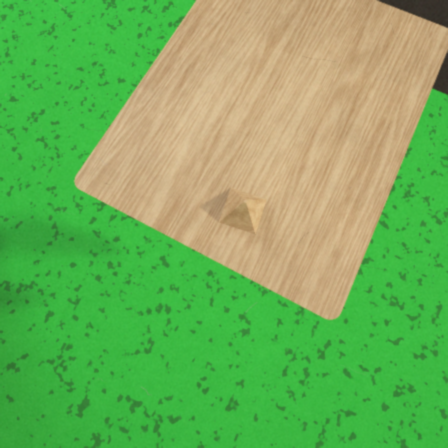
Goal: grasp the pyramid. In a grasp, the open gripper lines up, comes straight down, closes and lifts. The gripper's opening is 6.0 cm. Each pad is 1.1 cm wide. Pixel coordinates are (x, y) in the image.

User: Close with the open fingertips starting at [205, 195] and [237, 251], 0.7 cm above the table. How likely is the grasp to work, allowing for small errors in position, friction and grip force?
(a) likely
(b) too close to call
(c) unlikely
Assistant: c

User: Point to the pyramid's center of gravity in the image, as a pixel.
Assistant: [243, 208]
